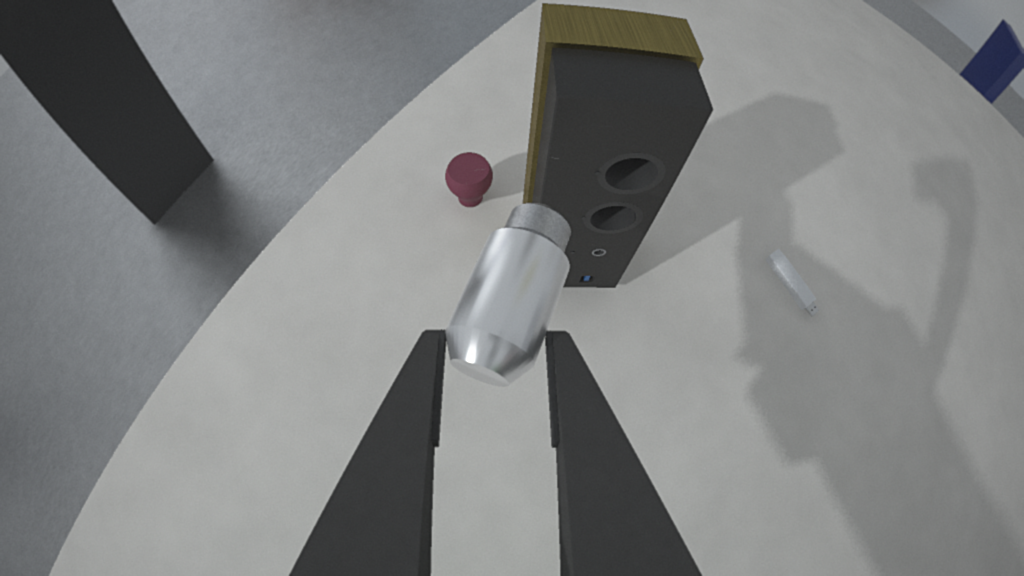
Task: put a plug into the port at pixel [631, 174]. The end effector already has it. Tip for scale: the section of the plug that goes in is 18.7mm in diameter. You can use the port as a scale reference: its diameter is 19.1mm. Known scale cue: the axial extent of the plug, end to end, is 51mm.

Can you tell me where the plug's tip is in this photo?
[543, 217]

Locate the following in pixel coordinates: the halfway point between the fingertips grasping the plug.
[495, 334]

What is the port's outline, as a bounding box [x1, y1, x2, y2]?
[605, 157, 657, 189]

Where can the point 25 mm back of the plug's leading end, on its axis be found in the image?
[514, 288]

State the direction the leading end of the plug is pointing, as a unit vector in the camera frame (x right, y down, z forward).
[0.34, -0.84, 0.43]

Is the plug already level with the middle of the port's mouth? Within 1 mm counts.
No

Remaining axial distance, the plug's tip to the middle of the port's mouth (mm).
25.4 mm

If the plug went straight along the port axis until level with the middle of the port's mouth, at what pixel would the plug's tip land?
[540, 151]

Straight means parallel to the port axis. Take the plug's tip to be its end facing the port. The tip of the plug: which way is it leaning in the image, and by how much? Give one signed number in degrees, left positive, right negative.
-19°

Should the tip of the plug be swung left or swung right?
It should be swung left.

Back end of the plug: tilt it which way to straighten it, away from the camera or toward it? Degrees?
Away from the camera, 7°

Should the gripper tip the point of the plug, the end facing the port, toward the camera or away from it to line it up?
Toward the camera

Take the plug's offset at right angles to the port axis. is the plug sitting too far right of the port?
no

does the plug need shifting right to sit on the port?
yes

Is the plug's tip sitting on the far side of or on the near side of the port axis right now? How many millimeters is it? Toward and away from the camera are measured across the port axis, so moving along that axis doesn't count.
17.8 mm to the near side

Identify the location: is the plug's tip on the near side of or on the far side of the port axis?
Near side
